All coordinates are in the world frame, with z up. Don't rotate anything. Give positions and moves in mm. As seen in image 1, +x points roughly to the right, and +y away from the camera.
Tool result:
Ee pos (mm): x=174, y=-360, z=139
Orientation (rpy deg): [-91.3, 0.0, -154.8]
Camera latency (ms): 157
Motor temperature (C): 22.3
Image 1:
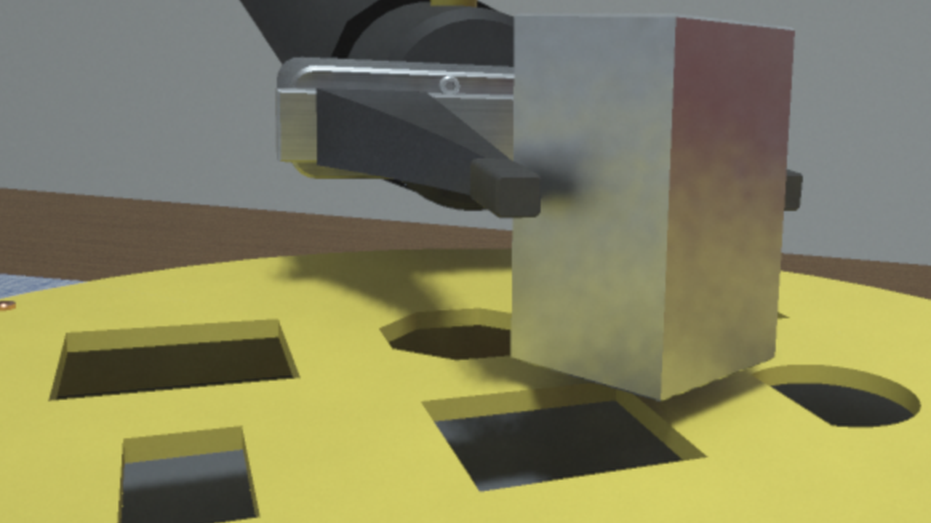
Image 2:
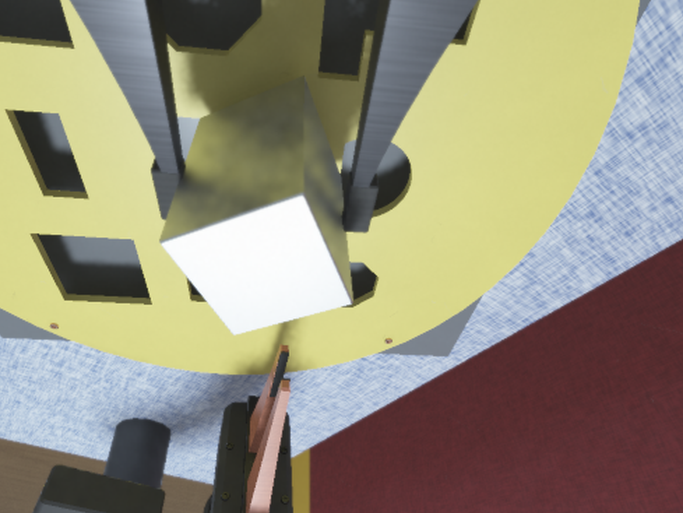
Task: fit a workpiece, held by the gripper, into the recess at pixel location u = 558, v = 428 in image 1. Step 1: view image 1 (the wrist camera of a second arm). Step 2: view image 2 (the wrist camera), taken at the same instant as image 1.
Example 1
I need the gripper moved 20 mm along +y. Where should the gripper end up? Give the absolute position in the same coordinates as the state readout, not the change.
x=174, y=-340, z=139
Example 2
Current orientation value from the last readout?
[-91.3, 0.0, -154.8]
